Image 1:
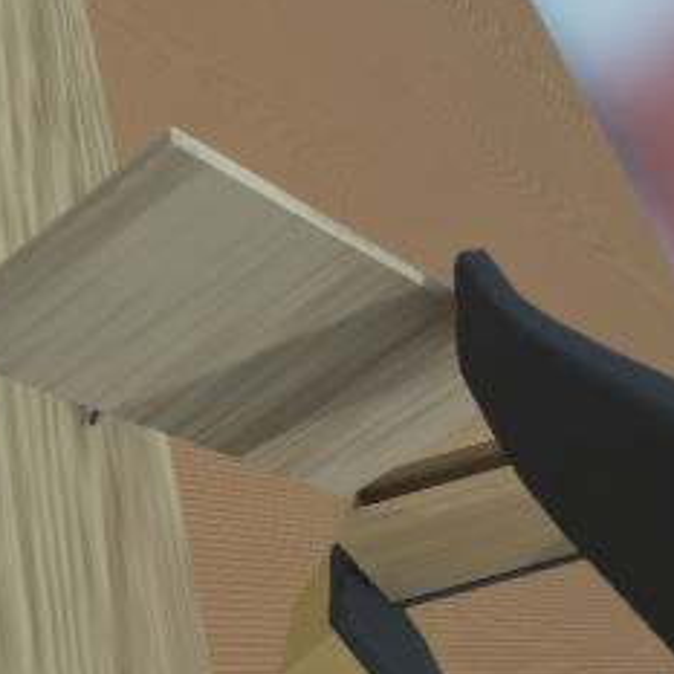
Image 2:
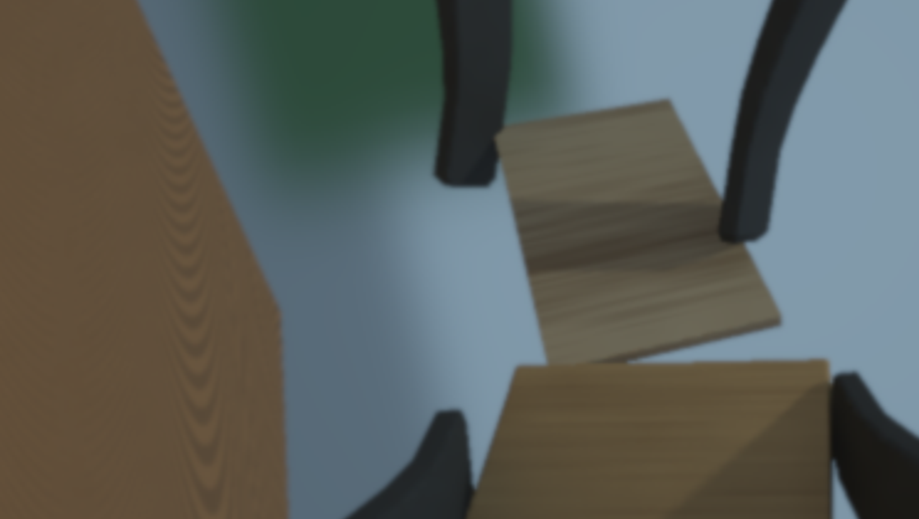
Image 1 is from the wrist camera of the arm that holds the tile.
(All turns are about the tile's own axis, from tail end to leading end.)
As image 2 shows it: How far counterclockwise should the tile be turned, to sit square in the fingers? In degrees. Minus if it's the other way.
7

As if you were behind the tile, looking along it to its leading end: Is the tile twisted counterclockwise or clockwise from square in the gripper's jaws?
Counterclockwise

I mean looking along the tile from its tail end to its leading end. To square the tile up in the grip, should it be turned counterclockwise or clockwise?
Clockwise

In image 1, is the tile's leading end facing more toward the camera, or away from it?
Away

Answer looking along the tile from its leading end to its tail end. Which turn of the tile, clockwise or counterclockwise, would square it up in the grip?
Counterclockwise
